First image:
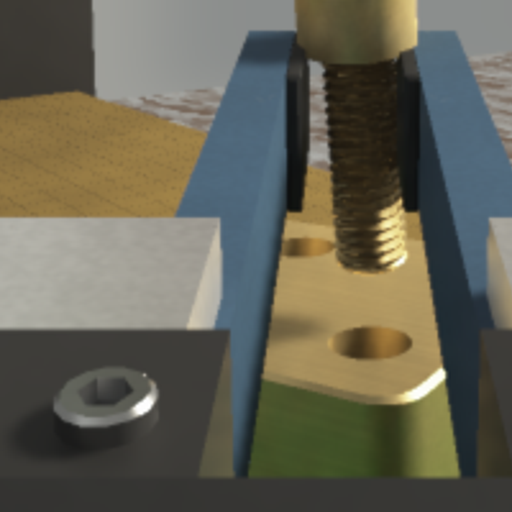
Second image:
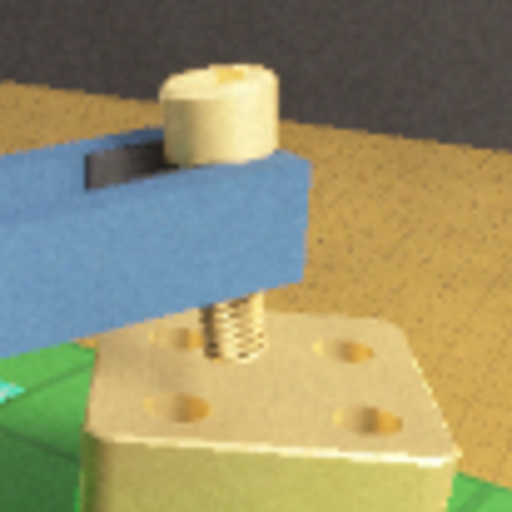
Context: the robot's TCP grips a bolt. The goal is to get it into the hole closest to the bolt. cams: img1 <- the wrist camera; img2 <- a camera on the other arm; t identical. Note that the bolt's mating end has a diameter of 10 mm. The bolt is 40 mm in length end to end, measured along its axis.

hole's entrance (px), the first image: (370, 342)
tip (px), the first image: (371, 258)
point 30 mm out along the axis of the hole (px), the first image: (367, 111)
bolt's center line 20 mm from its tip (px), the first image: (362, 120)
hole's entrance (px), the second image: (177, 407)
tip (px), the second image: (234, 351)
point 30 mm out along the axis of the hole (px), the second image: (196, 212)
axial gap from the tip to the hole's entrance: 8.1 mm
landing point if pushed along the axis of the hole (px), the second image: (228, 399)
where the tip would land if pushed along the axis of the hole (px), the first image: (372, 316)
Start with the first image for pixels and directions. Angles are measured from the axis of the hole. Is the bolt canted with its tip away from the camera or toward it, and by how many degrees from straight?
Tip away from the camera, 10.2°
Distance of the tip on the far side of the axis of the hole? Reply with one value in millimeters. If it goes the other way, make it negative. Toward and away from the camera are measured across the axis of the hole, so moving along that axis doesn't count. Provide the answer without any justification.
9.1
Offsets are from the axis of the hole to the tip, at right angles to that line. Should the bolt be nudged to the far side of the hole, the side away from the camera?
No
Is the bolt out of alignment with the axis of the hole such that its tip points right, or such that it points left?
right
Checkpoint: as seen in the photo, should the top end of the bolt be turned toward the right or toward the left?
right
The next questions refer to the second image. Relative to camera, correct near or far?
Near
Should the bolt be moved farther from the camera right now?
No
